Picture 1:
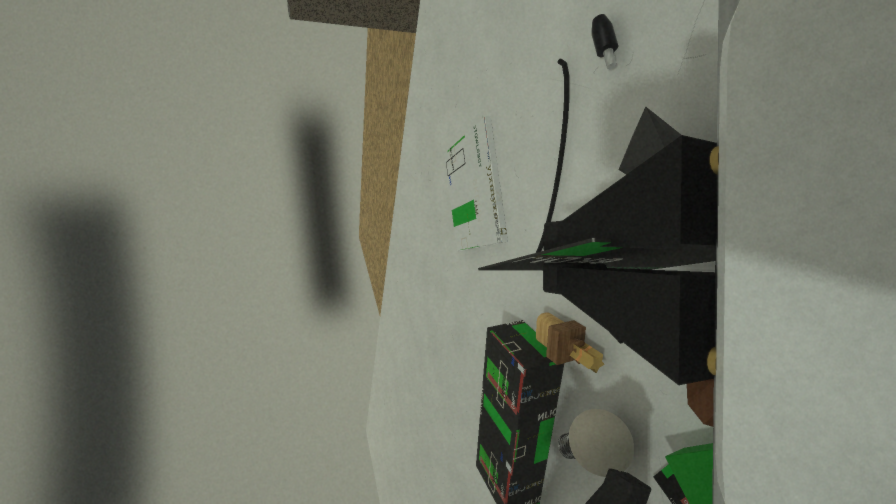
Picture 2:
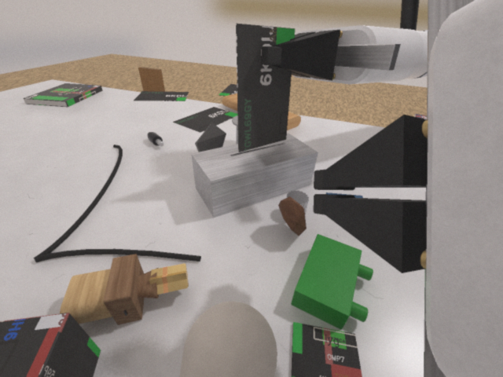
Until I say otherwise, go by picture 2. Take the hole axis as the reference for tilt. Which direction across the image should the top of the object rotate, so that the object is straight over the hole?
Right
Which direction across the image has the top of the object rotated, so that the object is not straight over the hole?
Left
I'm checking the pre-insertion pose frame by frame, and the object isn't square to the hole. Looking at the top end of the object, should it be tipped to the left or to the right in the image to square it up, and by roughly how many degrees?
To the right, about 2.3°
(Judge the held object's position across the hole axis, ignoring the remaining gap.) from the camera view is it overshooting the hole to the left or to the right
to the right
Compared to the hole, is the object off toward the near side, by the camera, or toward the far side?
Toward the near side, 0.8 mm.
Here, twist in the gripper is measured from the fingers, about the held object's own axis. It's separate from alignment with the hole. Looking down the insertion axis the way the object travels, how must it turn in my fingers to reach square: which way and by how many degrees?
Clockwise, 9.4 degrees
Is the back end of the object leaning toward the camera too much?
No
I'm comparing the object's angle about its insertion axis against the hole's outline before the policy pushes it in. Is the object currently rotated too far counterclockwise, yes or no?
Yes.
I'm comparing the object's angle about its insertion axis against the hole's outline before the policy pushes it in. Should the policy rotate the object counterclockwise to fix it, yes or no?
No.
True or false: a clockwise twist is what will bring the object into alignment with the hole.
True
